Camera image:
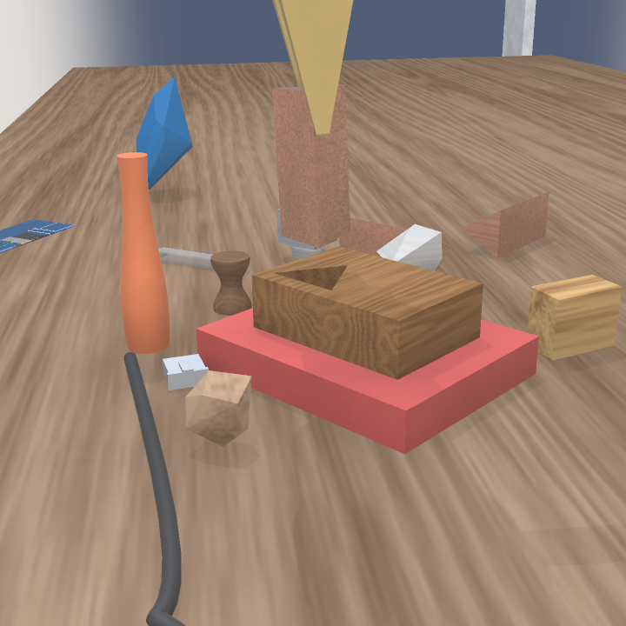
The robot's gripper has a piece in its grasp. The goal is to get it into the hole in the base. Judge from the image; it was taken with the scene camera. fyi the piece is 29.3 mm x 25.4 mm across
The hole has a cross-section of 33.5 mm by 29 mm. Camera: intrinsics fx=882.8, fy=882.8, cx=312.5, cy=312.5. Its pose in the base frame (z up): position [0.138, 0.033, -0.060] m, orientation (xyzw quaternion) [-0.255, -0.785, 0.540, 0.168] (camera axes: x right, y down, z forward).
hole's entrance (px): (317, 275)
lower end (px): (317, 238)
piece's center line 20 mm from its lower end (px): (314, 190)
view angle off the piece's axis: 76°
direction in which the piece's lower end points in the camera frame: [0.05, 0.95, 0.32]
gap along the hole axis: 1.65 cm
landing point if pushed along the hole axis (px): (317, 276)

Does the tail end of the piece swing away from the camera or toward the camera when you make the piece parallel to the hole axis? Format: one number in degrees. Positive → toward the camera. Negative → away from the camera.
2

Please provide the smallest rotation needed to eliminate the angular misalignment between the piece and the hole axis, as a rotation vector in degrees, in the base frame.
[-3, 0, 0]

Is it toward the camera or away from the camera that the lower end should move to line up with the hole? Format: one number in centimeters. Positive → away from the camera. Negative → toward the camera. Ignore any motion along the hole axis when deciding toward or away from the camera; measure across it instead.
0.01

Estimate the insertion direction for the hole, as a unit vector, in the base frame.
[0.00, 0.00, -1.00]

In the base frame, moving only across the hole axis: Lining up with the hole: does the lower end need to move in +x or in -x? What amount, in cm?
0.01 cm -x

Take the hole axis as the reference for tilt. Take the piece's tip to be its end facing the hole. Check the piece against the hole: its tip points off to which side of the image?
Right

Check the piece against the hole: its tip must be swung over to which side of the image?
Left

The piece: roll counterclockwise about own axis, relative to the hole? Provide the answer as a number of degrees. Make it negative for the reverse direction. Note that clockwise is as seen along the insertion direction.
-14
